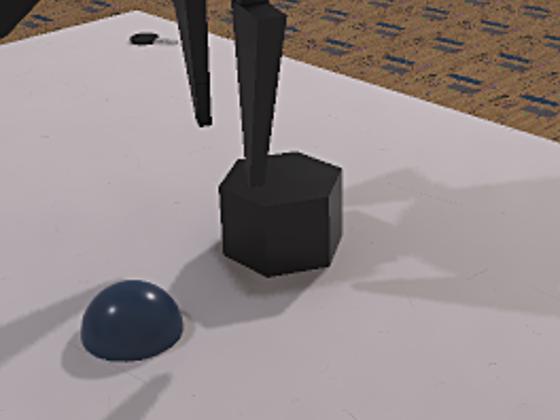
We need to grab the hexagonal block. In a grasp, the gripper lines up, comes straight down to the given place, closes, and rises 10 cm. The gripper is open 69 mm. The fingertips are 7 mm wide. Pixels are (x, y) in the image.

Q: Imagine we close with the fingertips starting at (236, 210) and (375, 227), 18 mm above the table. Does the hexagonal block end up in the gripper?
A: No.
